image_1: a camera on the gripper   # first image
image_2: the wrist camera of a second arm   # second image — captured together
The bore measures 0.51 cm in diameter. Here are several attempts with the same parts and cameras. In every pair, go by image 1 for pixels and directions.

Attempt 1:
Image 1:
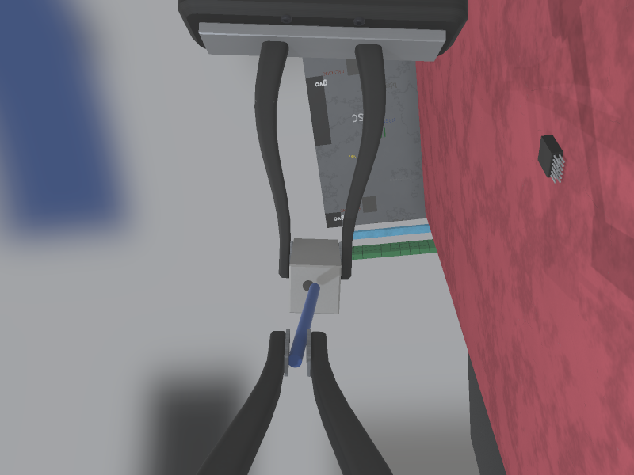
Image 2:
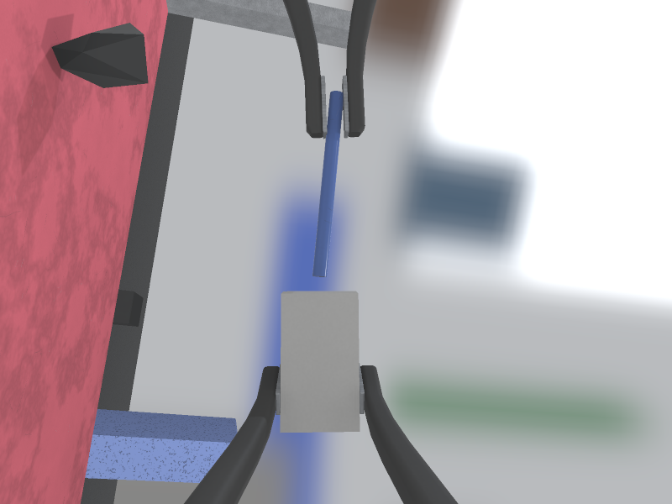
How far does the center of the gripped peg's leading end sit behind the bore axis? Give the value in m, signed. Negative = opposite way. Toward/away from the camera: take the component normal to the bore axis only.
-0.0010

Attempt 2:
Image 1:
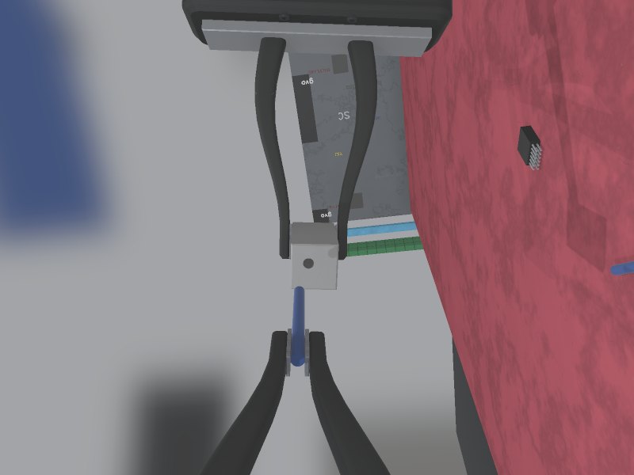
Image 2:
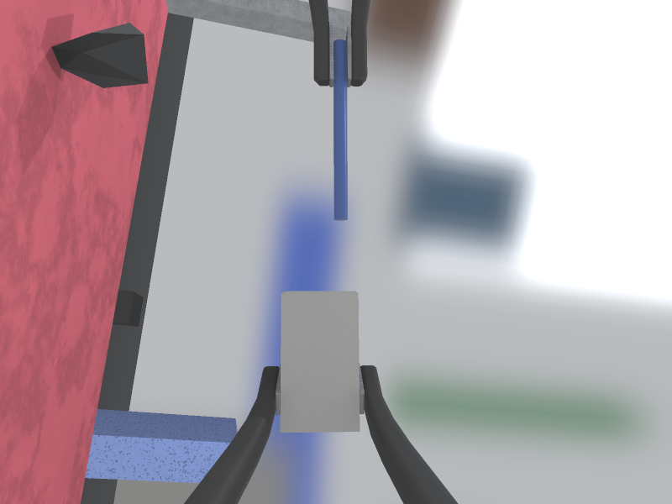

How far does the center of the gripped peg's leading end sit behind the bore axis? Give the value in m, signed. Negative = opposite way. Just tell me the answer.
+0.0039

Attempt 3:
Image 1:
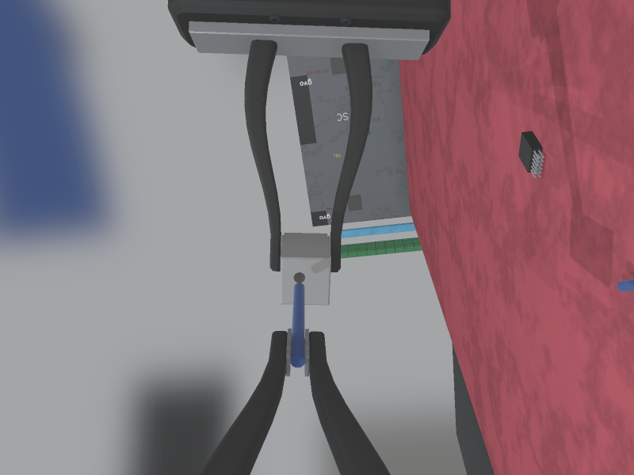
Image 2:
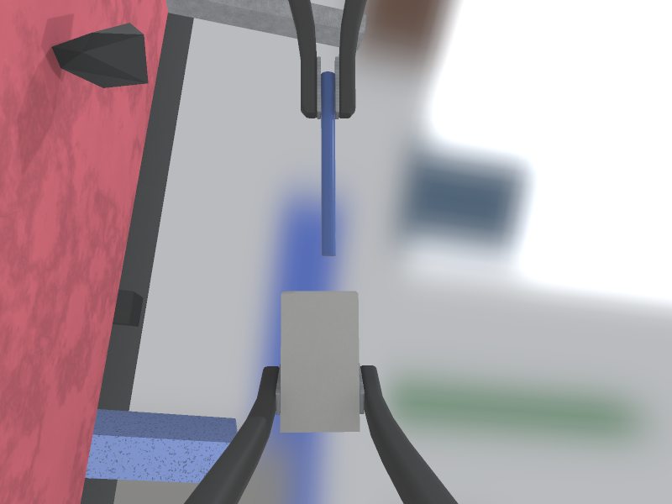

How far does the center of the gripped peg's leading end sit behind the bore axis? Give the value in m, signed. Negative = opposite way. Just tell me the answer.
0.0000

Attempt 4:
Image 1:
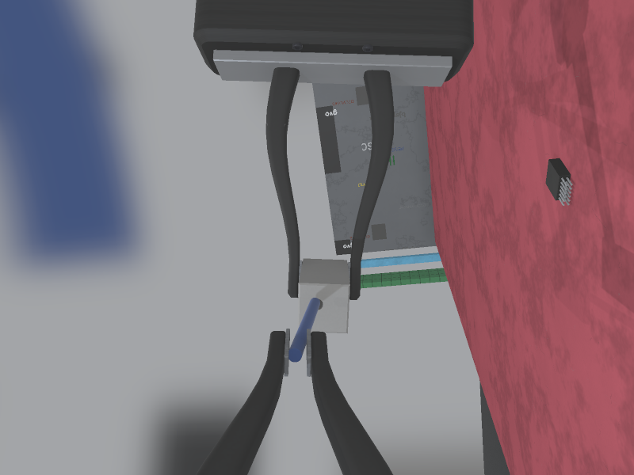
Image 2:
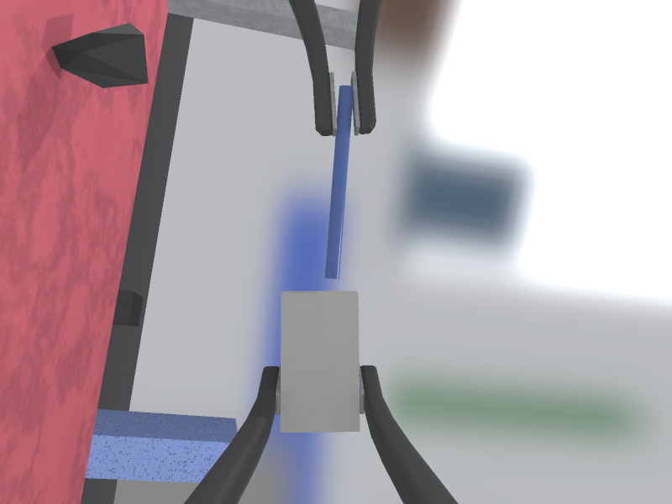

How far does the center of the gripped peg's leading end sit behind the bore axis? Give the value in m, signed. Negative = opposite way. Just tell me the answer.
-0.0023
